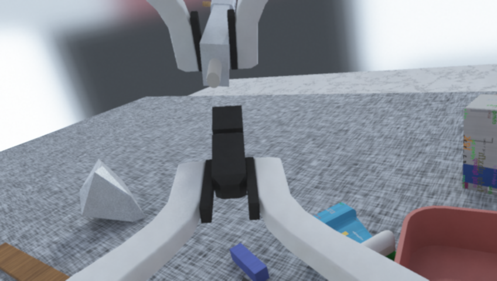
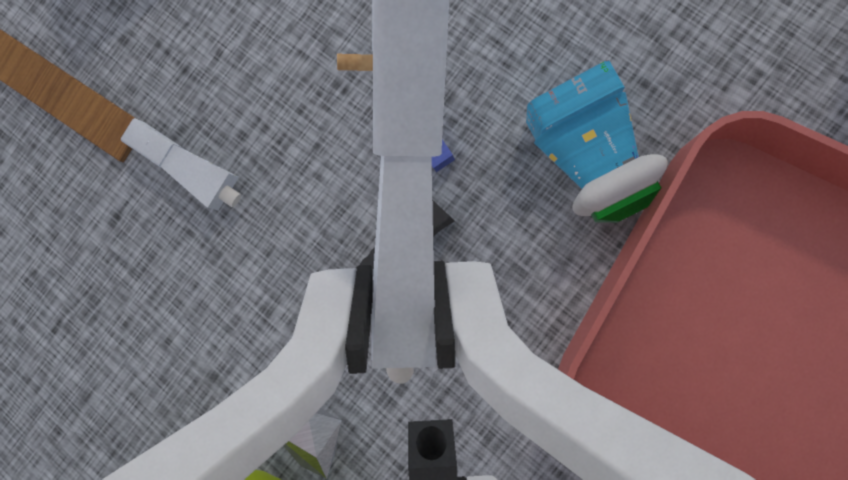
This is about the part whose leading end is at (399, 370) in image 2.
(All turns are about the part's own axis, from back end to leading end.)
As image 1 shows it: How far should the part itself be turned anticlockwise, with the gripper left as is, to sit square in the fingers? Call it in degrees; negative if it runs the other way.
3
